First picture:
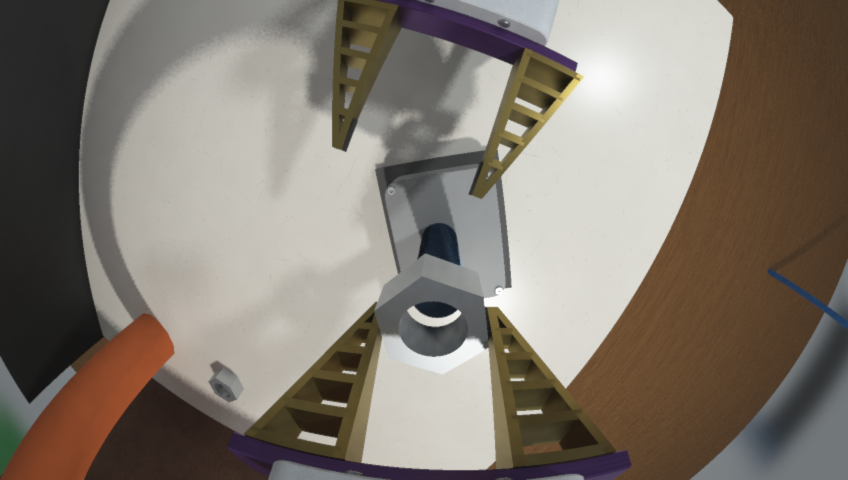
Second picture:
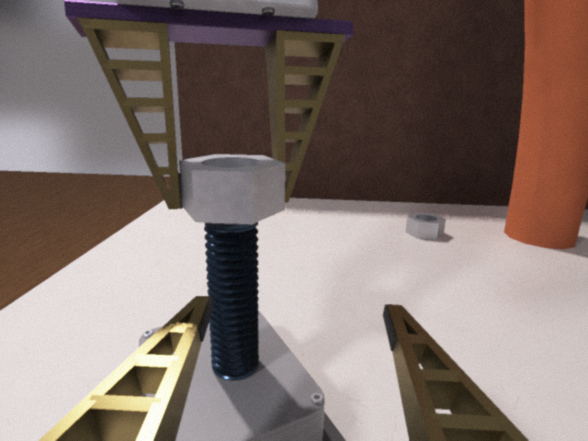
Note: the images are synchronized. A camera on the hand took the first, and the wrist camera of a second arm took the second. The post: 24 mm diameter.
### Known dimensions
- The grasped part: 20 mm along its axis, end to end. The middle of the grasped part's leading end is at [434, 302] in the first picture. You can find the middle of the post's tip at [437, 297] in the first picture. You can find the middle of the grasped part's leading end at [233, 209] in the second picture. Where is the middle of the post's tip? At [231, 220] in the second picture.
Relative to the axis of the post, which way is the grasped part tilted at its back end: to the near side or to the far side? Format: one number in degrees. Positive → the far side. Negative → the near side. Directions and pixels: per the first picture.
0
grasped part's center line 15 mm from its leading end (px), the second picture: [232, 174]

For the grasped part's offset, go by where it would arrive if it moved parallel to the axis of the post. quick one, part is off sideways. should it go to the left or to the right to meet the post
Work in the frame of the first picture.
to the right

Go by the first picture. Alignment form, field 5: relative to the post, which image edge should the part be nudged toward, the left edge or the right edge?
Right edge
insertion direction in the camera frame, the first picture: [0.04, -0.32, 0.94]
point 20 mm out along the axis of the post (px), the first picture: [436, 323]

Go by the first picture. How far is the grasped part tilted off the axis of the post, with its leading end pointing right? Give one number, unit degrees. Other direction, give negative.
0
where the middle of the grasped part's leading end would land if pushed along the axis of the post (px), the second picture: [233, 221]
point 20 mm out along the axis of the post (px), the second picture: [229, 175]
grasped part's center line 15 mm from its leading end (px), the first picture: [433, 322]
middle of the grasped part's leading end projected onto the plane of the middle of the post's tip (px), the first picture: [435, 295]

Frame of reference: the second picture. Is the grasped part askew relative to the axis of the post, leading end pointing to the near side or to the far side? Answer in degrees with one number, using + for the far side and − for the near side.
0
